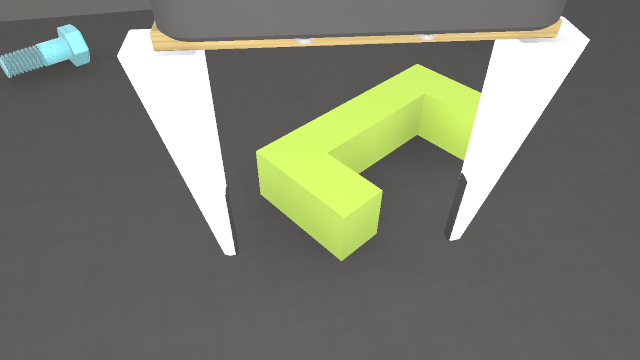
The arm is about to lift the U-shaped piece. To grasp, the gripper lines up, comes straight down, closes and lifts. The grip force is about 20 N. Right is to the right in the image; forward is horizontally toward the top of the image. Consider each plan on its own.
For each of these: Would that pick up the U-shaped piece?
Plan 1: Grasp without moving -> No
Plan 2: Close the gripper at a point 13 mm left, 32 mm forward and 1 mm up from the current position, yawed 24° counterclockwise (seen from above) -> Yes
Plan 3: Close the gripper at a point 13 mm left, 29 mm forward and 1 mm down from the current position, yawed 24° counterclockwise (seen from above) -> Yes
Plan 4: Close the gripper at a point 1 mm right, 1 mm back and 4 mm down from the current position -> No
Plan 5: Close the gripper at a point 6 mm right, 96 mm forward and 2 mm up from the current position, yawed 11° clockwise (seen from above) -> No
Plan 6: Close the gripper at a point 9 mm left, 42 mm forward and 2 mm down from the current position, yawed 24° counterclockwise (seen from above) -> Yes
